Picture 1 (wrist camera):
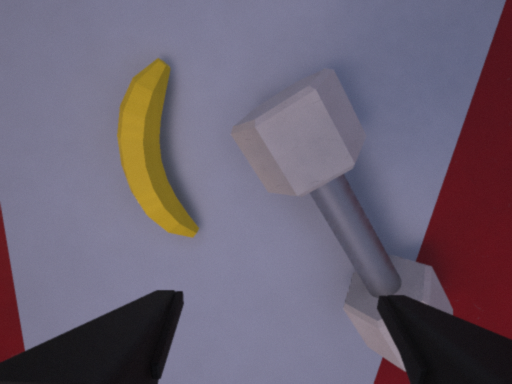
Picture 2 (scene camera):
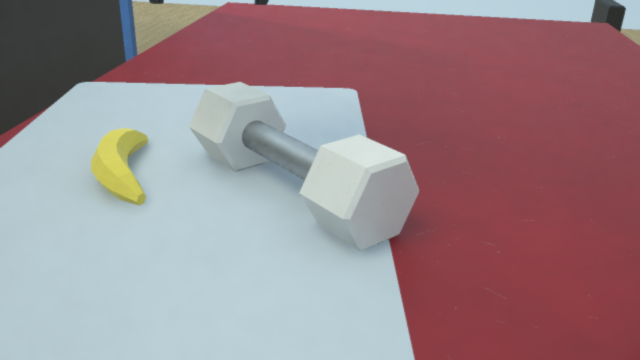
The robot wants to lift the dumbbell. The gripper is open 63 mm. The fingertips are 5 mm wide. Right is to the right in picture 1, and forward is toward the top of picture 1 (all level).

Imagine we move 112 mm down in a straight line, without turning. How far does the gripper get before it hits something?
About 92 mm
